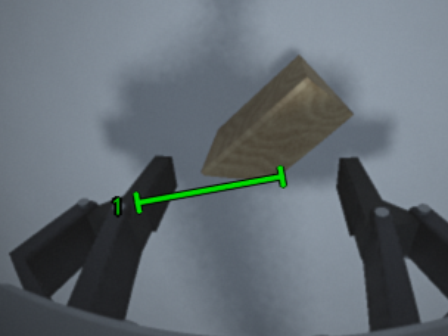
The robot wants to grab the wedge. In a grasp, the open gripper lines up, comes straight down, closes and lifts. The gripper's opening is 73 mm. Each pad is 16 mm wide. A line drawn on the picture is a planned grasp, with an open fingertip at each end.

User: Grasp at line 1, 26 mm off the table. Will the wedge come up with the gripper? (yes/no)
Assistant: no
